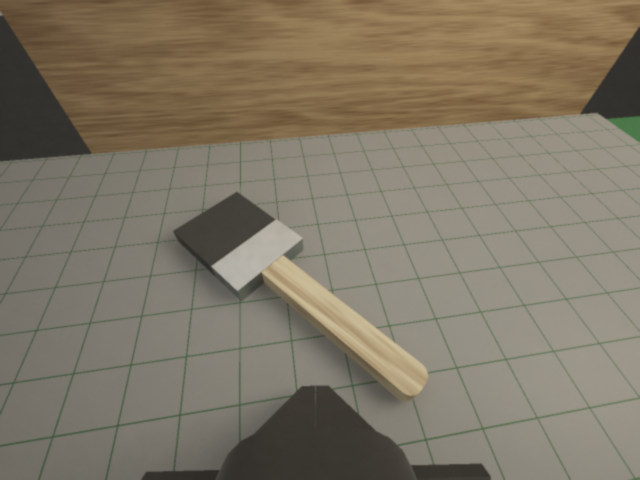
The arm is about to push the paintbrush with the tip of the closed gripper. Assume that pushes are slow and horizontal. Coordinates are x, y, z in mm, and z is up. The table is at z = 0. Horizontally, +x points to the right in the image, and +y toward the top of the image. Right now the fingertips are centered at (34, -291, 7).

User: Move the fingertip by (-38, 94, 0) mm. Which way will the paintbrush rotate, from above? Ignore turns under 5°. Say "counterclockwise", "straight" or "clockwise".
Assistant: straight

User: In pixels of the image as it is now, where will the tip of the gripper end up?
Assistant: (260, 245)

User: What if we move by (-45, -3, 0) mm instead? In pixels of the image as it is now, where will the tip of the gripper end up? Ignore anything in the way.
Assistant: (223, 398)
